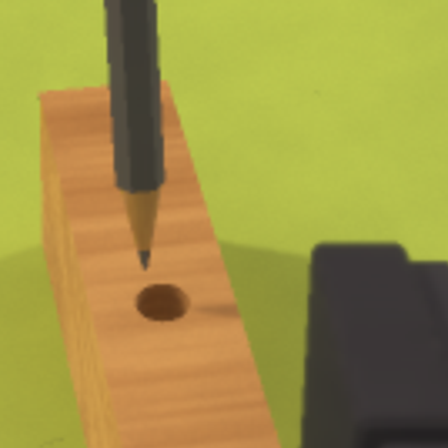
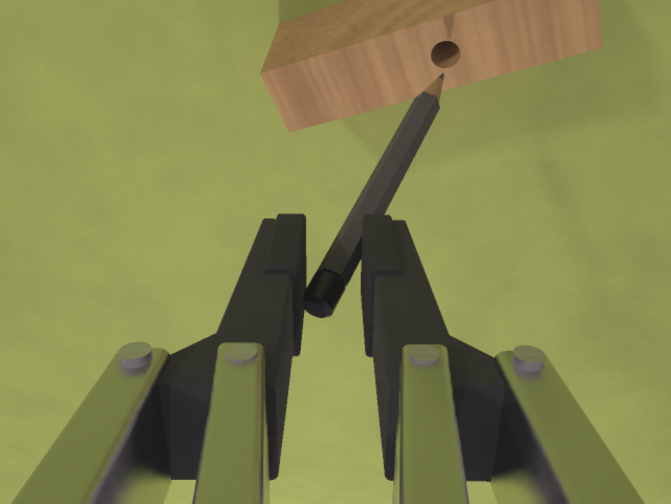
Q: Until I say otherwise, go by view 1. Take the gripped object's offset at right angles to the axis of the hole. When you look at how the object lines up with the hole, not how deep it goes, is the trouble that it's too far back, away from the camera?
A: Yes
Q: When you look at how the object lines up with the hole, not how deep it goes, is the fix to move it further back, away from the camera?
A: No
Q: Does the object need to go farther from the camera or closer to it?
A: Closer to the camera, by 1 mm.
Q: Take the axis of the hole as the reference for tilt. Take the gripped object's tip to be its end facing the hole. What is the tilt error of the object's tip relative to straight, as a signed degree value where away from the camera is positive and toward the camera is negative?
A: -19°
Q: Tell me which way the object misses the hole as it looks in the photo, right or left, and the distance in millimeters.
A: Left, 3 millimeters
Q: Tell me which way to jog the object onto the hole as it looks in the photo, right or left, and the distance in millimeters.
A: Right, 3 millimeters
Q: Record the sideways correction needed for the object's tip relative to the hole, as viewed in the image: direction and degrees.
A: Left, 5°
